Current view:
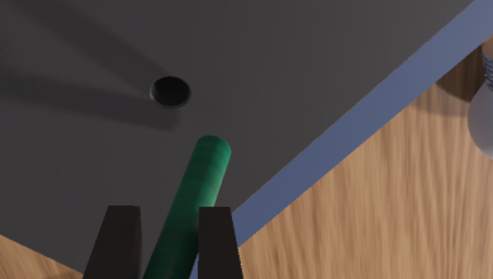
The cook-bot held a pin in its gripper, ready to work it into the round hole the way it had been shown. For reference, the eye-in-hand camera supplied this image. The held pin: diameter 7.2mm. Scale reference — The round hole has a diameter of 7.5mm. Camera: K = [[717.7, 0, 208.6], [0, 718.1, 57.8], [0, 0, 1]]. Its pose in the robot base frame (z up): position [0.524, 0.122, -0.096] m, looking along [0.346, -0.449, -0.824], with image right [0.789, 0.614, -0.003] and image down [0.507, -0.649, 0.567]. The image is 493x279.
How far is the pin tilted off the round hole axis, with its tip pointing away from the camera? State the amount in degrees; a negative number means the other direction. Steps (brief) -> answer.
If it were straight, the pin would be seen about 42° from end-on
It's seen about 44° from end-on
Its back end leans 44 - 42 = 2° away from the camera, so its tip points towards the camera
Answer: -2
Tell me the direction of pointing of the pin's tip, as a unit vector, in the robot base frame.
[0.19, 0.15, -0.97]
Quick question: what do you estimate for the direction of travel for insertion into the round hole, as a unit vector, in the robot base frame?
[0.00, 0.00, -1.00]
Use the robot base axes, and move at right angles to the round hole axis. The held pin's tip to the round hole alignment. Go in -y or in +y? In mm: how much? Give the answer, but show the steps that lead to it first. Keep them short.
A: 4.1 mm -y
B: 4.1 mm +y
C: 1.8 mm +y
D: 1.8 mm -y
Move right ≈ -9.0 mm, along [0.81, 0.58, 0.00]
Move away from the camera ≈ -8.7 mm, along [0.58, -0.81, 0.00]
y: -9.0 × 0.58 + -8.7 × -0.81 = 1.8 mm
Answer: C
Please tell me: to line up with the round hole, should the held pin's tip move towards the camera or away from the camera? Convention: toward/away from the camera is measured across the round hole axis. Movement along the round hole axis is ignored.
Towards
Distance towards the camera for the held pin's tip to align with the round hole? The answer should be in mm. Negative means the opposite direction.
8.7
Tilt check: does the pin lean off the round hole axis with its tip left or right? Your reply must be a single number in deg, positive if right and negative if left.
14
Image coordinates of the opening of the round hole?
(170, 92)
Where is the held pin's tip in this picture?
(213, 149)
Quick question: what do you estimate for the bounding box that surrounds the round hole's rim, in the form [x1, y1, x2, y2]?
[151, 77, 189, 107]
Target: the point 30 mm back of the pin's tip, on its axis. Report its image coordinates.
(169, 268)
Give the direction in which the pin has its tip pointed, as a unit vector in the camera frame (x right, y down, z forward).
[0.24, -0.56, 0.79]
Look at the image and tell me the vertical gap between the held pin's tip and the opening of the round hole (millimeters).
6.4 mm
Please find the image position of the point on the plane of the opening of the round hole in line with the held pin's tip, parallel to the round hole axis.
(213, 128)
